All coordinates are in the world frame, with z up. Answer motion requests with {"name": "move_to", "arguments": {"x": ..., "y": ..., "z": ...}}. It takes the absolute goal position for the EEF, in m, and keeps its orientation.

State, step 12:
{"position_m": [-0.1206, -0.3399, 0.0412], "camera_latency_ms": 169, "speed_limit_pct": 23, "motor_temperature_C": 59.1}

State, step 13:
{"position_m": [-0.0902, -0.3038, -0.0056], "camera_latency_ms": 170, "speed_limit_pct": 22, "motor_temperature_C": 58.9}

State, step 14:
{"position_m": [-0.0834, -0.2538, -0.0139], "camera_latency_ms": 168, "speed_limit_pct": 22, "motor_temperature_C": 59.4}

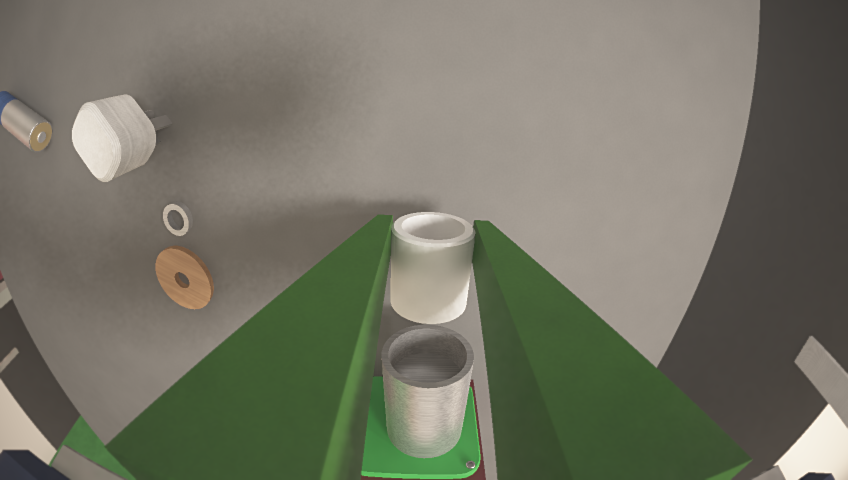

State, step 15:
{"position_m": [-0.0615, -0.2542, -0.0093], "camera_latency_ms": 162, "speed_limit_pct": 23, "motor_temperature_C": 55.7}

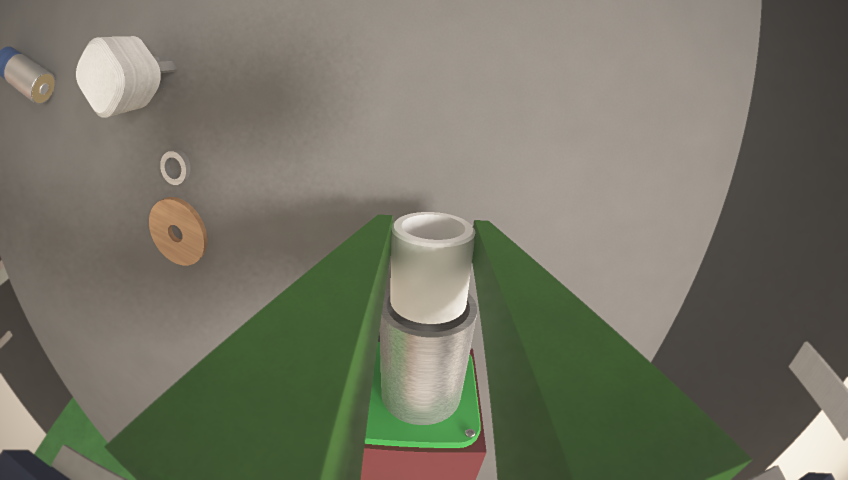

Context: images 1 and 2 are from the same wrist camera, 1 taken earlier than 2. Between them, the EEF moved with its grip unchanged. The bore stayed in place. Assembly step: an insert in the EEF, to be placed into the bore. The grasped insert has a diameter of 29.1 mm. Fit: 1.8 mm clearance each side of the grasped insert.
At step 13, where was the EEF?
[-0.0902, -0.3038, -0.0056]
